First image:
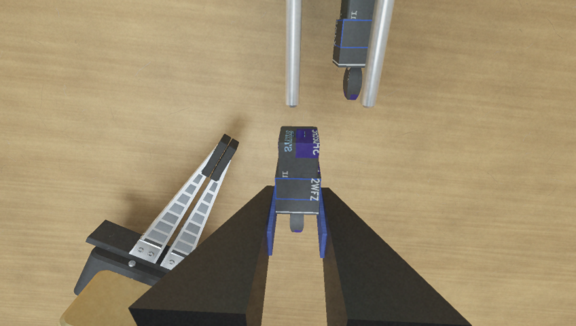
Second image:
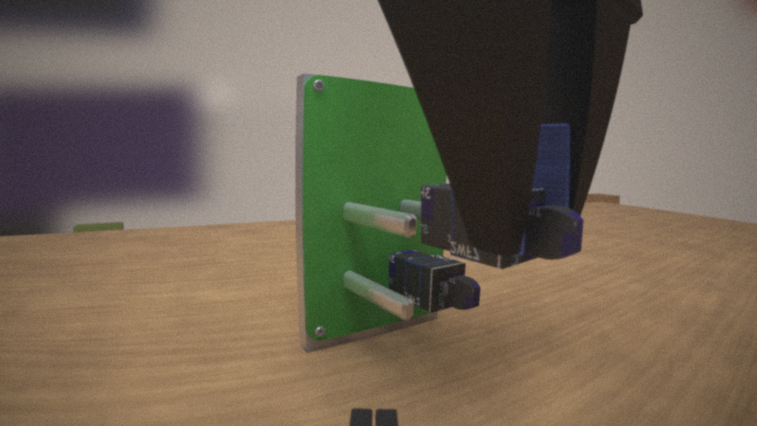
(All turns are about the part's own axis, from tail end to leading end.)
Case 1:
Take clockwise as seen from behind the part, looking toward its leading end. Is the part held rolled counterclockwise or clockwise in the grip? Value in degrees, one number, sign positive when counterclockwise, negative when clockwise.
0
